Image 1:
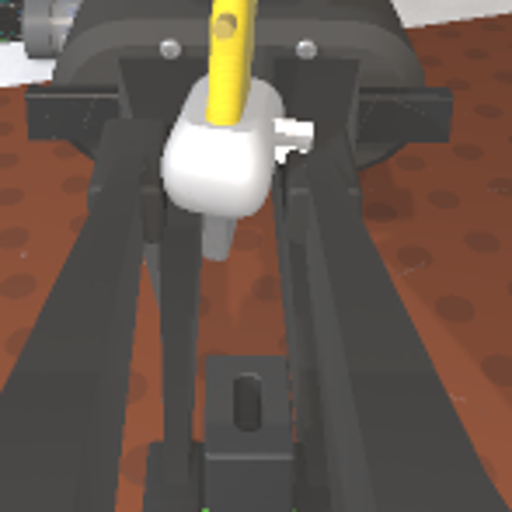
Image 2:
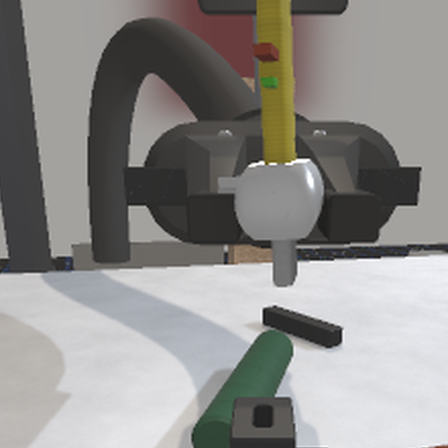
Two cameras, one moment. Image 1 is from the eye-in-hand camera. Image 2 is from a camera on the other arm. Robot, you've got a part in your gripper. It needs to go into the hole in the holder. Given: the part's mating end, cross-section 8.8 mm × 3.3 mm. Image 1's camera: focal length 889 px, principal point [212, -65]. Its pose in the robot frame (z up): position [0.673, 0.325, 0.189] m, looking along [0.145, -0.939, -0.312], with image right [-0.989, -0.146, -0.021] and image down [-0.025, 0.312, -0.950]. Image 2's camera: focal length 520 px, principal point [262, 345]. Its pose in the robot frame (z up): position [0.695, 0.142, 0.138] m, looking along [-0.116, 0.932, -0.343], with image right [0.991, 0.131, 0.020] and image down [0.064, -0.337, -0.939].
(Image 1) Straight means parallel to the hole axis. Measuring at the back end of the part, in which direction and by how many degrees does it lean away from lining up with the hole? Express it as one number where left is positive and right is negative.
-3°

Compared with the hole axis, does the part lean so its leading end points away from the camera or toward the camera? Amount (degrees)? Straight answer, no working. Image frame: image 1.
toward, 2°

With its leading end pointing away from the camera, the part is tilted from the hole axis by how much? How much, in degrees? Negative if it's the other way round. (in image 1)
-2

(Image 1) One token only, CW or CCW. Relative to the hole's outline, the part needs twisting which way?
CCW

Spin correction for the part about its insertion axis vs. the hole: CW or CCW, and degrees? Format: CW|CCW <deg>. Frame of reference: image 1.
CCW 10

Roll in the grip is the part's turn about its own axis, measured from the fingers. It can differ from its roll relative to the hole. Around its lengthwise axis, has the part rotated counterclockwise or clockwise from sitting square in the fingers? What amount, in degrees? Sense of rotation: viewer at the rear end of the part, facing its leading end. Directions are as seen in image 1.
clockwise, 10°
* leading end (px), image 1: [219, 239]
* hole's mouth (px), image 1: [248, 401]
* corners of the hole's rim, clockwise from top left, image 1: [234, 374], [260, 375], [263, 430], [234, 429]
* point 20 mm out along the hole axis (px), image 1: [250, 280]
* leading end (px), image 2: [285, 280]
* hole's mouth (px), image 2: [262, 415]
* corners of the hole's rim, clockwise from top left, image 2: [253, 404], [272, 404], [273, 427], [252, 427]
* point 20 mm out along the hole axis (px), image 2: [262, 314]
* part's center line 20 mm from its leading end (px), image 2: [280, 158]
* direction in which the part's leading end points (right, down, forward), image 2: [0.06, 0.93, 0.36]
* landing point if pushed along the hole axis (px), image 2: [283, 415]
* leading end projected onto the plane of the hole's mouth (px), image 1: [219, 401]

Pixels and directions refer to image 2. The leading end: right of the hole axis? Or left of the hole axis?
right

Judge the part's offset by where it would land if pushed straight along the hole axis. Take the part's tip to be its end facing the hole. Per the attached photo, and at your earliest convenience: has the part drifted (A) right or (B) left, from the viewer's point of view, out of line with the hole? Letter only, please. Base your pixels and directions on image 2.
A
